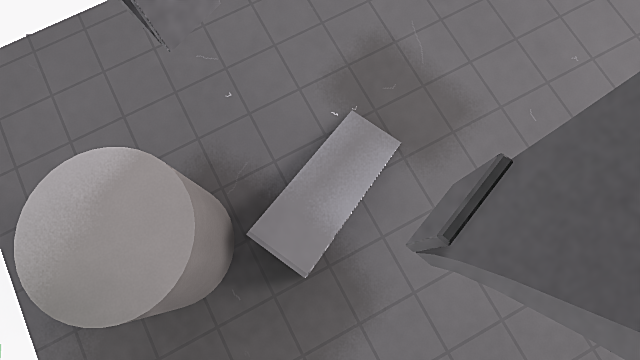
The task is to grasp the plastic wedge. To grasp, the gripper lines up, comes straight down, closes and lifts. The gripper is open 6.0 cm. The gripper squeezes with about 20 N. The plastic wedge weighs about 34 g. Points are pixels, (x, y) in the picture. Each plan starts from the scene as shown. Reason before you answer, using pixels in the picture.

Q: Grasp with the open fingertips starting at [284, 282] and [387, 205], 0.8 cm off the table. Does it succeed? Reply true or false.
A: Way in: clear.
The fingers overlap it by 1.9 cm from their tips.
They meet a corner or a slope.
That's too steep for friction to hold.
Answer: false

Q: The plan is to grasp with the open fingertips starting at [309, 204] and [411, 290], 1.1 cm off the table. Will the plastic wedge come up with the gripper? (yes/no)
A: Way in: a finger hits the plastic wedge at [297, 212].
Answer: no

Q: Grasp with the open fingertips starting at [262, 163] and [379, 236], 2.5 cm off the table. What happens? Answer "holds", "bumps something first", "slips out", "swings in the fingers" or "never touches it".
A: Way in: clear.
Between the pads: nothing. They close 0.4 cm short of it.
Answer: never touches it

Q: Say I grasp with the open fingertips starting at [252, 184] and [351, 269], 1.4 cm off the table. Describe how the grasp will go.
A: Way in: clear.
The fingers overlap it by 1.1 cm from their tips.
Width at the pads: 3.1 cm
Once gripped, the pads press on it about 5° from head-on.
Weight: about 34 g
Center of mass: [317, 205], 1.3 cm horizontally from the middle of where it's gripped
The pads can hold that.
Answer: It's held firmly, and lifts cleanly.

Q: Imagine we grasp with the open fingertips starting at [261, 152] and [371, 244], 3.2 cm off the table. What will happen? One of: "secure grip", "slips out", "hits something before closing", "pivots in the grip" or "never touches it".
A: Way in: clear.
Between the pads: nothing. They close 1.1 cm short of it.
Answer: never touches it
